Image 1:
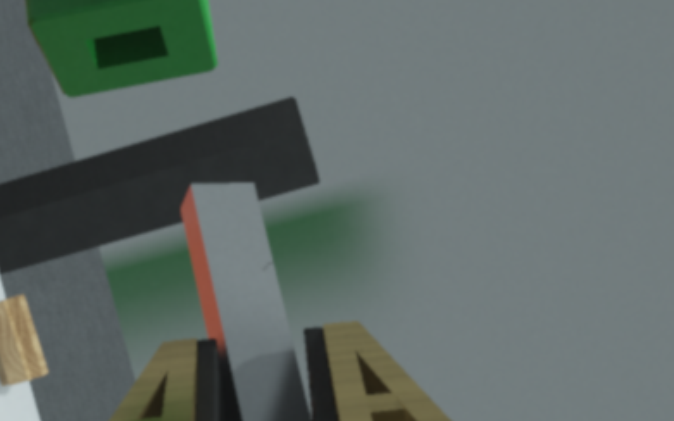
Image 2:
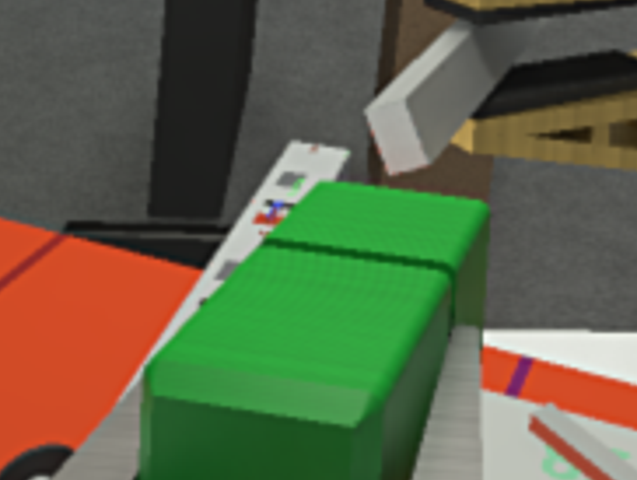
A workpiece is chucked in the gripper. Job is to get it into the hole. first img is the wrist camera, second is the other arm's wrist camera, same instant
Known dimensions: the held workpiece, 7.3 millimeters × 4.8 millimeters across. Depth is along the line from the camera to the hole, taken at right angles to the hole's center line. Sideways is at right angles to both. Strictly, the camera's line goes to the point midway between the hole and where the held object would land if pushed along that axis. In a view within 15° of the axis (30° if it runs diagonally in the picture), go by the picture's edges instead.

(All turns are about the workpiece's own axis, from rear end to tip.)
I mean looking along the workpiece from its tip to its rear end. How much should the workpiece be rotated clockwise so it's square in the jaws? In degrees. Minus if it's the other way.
21.4
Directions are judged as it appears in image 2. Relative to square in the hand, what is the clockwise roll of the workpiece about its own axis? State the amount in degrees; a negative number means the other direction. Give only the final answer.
-21.4
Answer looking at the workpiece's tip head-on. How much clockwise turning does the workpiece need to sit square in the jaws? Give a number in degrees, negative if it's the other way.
21.4
